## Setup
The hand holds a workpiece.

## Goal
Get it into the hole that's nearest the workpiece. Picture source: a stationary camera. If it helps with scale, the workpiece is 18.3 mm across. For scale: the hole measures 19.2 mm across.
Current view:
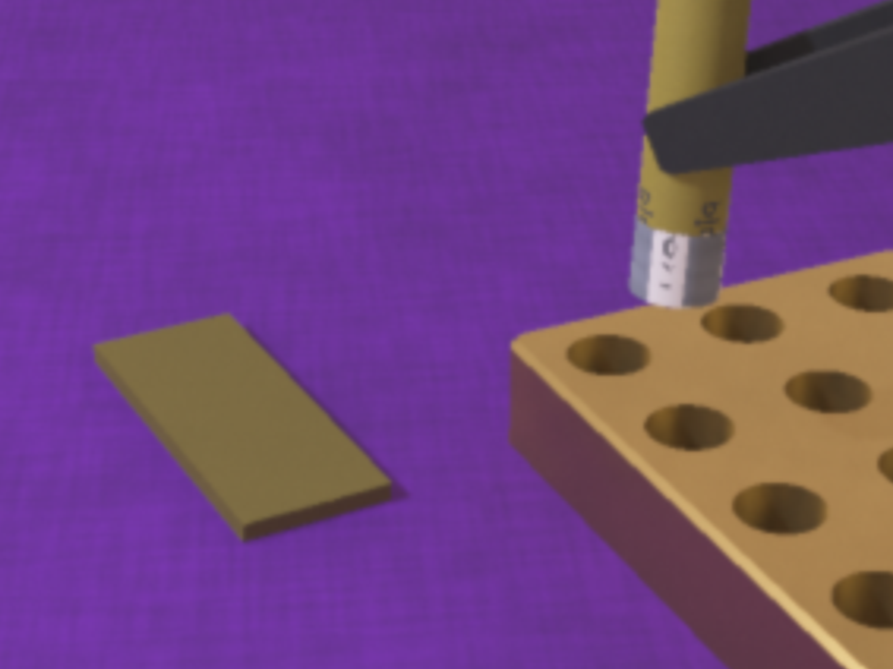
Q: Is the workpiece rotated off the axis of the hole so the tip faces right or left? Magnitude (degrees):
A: left, 3 degrees
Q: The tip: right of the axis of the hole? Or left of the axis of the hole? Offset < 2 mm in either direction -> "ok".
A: left
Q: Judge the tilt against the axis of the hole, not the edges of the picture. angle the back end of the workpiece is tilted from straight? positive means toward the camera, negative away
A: -5°
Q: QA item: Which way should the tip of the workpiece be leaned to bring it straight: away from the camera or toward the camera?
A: The tip should be leaned 5° away from the camera.
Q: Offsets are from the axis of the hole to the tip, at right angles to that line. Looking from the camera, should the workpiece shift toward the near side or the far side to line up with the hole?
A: Far side
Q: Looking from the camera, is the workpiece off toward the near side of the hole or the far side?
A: Near side
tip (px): (674, 291)
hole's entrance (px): (689, 427)
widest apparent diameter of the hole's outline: 91 px
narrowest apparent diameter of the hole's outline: 46 px
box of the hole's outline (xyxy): [644, 404, 735, 450]
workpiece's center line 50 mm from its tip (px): (699, 53)
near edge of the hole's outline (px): (689, 450)
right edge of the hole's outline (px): (735, 429)
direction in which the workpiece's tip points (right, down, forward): [-0.09, 0.98, 0.20]
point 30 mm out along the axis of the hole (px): (695, 297)
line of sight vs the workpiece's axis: 68 degrees
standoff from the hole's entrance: 37 mm
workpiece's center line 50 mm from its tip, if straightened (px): (683, 59)
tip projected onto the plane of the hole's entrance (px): (668, 453)
